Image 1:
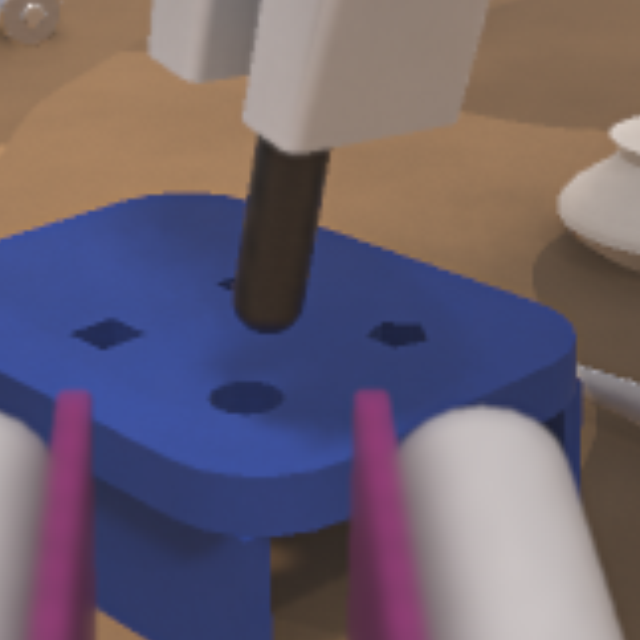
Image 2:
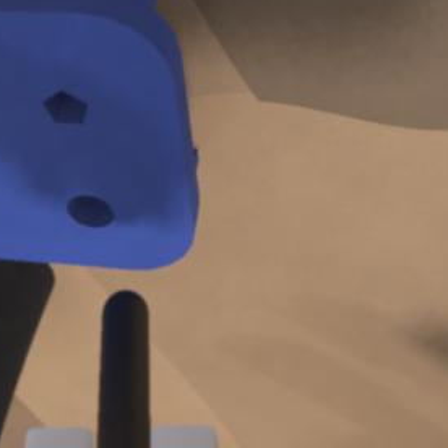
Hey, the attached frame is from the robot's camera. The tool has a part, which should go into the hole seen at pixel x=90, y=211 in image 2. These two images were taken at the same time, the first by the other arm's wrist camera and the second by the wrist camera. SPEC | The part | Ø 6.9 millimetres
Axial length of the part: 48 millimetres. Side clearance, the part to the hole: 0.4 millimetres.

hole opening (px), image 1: (246, 397)
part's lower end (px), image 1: (263, 328)
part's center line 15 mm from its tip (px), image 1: (286, 188)
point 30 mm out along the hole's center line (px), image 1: (239, 112)
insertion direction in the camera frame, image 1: [0.03, 0.97, 0.24]
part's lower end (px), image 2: (125, 295)
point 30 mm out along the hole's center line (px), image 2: (35, 394)
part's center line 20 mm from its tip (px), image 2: (124, 426)
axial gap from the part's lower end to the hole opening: 11 mm
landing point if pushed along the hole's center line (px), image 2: (140, 233)
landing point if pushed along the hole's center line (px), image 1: (265, 436)

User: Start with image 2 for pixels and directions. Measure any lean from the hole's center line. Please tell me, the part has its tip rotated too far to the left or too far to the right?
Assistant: Too far to the left.

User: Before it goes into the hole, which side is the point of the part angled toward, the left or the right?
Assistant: It's angled toward the left.

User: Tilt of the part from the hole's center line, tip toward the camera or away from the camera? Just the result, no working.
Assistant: away

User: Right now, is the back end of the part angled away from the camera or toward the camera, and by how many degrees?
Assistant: Toward the camera, 5 degrees

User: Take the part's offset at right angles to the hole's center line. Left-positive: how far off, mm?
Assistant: -9 mm

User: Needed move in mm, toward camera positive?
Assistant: 2 mm

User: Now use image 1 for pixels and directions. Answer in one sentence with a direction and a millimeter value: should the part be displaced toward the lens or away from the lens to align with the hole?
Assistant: It should be displaced 9 mm away from the lens.

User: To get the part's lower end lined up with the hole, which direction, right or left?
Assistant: left
